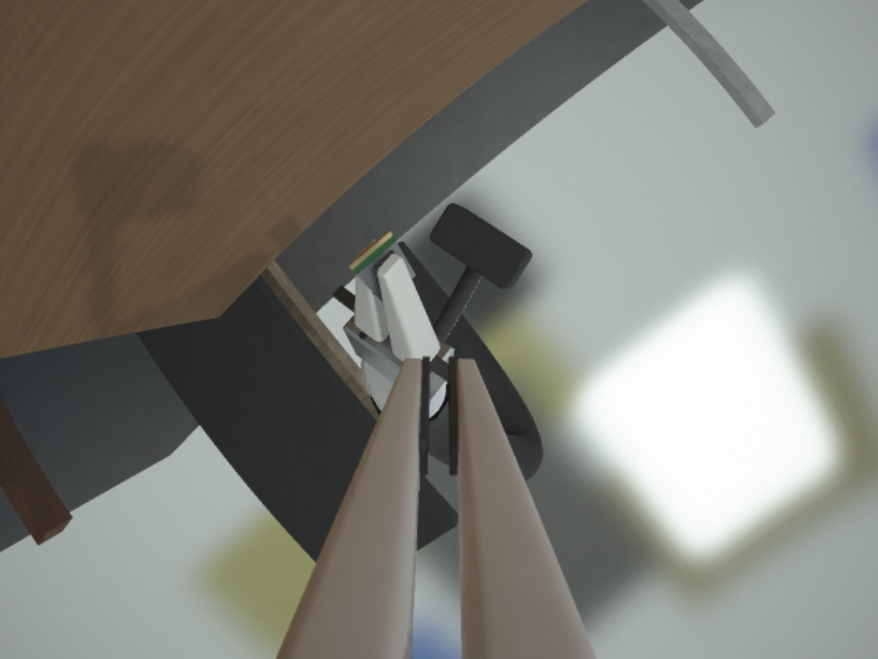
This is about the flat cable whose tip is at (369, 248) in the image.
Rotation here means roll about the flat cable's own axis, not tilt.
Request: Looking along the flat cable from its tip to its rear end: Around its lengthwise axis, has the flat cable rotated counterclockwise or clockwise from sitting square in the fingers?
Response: Clockwise
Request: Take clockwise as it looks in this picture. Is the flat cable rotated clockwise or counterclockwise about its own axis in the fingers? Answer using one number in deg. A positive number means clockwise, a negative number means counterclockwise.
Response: 13
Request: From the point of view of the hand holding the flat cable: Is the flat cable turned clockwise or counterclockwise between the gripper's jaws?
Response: Counterclockwise
